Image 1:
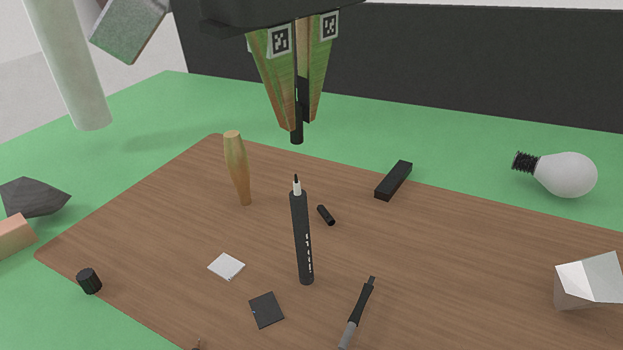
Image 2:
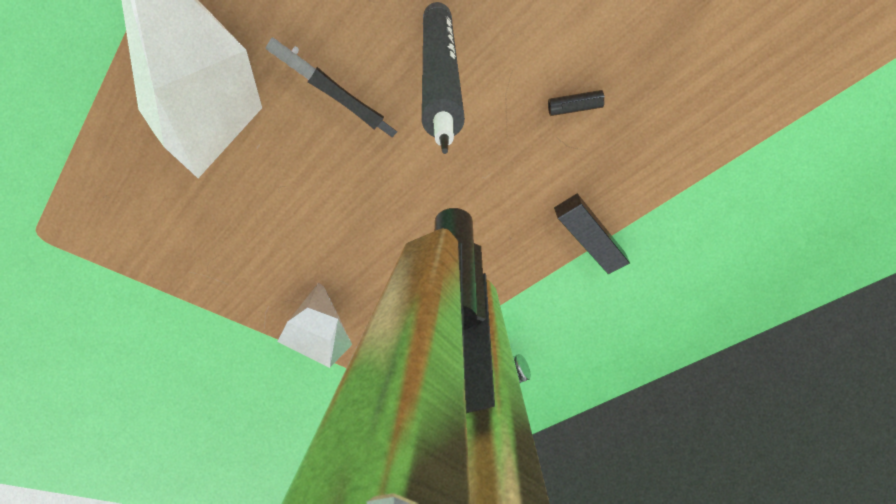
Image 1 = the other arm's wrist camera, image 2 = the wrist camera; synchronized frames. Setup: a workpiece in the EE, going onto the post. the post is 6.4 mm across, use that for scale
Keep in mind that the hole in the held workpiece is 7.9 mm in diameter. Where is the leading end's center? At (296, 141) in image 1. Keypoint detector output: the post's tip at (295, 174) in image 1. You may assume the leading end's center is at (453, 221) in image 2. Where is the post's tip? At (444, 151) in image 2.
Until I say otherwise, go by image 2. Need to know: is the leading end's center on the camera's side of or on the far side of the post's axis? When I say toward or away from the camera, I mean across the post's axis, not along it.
far side
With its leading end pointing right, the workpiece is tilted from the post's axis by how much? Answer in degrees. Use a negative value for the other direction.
3
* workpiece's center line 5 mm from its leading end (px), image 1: (296, 135)
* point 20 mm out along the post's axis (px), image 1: (293, 152)
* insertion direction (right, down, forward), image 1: [0.06, 0.81, 0.58]
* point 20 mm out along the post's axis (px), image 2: (447, 191)
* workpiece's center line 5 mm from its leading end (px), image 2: (453, 235)
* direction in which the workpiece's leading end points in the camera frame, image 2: [0.00, -0.73, 0.69]
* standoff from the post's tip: 28.0 mm
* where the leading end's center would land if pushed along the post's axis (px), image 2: (449, 162)
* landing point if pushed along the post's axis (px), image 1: (299, 172)
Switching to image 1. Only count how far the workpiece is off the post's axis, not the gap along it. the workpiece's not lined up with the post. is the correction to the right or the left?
to the left
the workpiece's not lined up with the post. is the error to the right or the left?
to the right
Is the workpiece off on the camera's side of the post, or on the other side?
the other side
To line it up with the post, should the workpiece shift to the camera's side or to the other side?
the camera's side
